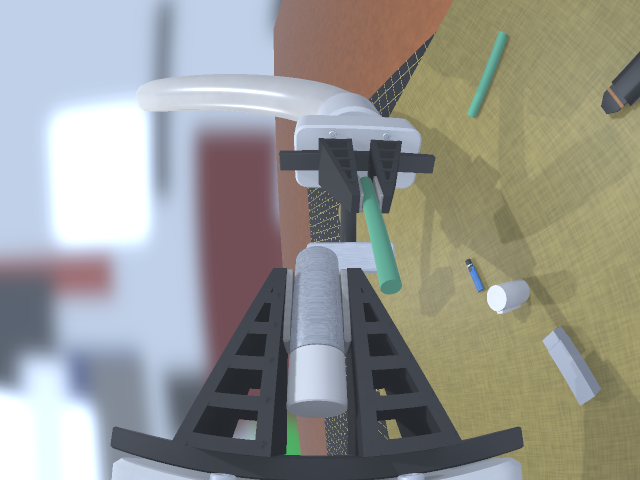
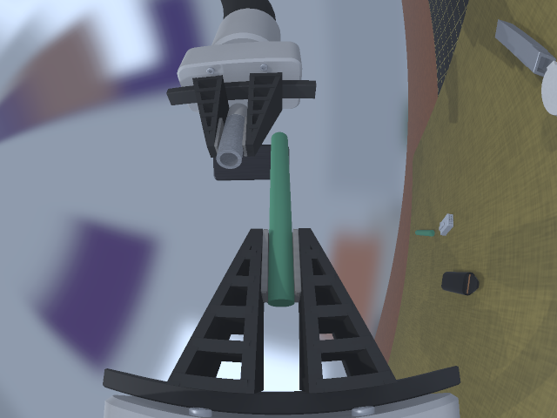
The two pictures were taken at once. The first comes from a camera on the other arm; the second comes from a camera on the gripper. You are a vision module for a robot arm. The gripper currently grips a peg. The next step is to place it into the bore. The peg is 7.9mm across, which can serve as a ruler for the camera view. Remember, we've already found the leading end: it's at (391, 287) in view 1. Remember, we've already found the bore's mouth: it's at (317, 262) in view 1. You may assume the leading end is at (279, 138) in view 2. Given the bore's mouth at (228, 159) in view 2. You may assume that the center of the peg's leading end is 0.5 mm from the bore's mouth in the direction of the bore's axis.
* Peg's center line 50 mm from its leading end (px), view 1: (372, 209)
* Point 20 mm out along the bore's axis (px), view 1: (317, 224)
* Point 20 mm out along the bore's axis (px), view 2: (223, 188)
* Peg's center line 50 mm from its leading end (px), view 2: (280, 226)
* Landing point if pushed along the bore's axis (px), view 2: (279, 138)
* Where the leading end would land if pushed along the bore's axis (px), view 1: (391, 288)
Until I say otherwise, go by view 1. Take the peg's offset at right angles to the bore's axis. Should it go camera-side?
Yes.
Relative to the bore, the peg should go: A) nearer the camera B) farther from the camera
A
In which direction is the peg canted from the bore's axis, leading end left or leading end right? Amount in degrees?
0 degrees
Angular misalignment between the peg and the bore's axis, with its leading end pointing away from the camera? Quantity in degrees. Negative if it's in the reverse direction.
-1
